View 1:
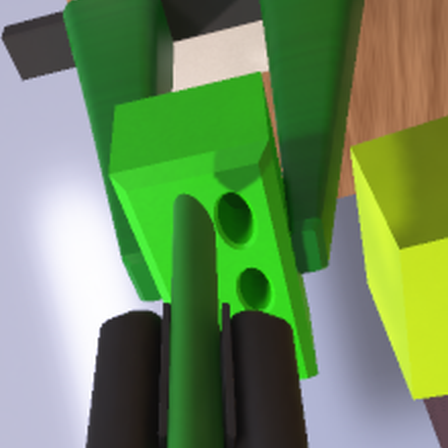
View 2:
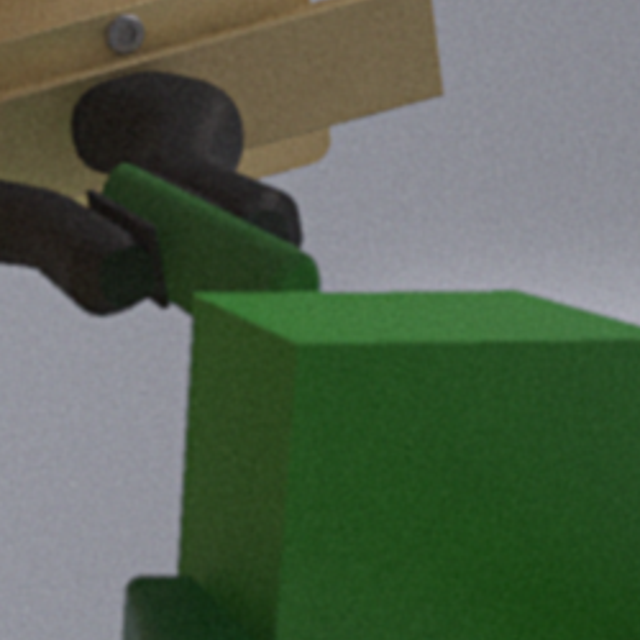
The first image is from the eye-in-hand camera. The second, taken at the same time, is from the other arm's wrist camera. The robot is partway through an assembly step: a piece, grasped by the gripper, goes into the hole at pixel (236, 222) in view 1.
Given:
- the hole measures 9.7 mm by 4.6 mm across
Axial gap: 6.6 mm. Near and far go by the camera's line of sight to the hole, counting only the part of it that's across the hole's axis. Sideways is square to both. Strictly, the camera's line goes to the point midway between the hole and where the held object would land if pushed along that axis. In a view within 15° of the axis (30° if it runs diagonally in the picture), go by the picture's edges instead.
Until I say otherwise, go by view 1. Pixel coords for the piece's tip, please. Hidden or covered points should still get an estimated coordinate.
(194, 220)
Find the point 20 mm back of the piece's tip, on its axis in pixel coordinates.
(195, 335)
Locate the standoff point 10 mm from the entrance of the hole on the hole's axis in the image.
(239, 274)
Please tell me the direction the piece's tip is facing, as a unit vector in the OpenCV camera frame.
[0.00, -0.73, 0.68]
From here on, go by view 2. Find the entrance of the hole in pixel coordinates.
(269, 441)
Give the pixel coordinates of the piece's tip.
(292, 317)
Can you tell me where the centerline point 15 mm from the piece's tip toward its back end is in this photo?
(210, 267)
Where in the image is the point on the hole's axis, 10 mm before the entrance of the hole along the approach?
(213, 403)
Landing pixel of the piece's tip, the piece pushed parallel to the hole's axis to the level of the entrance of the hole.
(335, 335)
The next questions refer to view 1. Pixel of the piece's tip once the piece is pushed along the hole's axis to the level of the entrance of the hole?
(194, 186)
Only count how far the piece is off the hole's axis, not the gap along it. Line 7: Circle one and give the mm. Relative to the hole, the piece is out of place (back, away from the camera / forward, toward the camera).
Forward, toward the camera, 6.4 mm
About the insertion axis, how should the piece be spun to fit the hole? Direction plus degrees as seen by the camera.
CW 7.1°
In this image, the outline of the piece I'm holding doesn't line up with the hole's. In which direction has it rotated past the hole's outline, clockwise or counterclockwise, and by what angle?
Counterclockwise, 7.1°.
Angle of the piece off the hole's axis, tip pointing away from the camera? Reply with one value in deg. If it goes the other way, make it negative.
4.9
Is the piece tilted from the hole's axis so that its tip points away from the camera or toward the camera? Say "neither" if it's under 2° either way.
Away
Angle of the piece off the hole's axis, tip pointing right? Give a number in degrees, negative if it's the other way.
0.0
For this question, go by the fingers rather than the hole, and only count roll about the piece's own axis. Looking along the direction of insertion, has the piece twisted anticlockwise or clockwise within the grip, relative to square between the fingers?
anticlockwise
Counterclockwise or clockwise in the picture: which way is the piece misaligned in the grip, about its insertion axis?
counterclockwise
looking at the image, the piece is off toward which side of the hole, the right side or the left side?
the left side
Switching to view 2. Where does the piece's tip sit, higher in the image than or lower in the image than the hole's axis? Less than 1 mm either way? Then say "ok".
Higher
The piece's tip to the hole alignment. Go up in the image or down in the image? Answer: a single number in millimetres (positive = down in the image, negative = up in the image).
8.4
